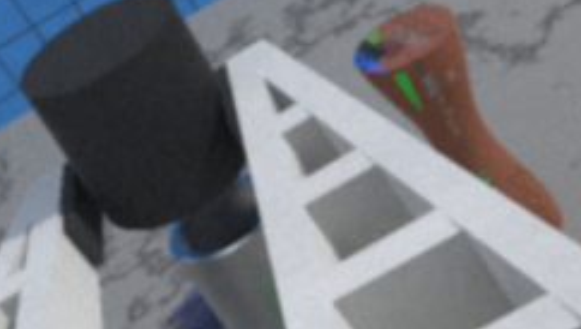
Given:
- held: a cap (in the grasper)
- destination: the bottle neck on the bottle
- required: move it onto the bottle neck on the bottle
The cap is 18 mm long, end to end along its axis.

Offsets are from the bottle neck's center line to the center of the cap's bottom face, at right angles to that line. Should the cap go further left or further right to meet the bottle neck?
right

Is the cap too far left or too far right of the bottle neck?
left

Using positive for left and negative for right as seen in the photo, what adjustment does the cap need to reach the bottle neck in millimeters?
-1.3 mm

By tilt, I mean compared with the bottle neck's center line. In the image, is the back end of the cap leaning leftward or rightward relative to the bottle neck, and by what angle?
Rightward, 3°

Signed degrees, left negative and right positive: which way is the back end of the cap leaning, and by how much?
+3°
